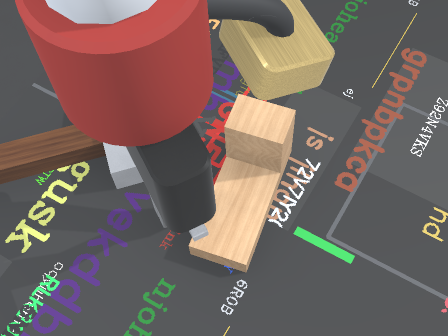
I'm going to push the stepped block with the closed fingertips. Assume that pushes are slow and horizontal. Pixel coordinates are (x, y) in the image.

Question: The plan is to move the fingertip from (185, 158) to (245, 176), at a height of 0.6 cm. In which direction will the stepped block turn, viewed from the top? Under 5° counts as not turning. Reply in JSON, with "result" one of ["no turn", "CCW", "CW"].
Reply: {"result": "no turn"}
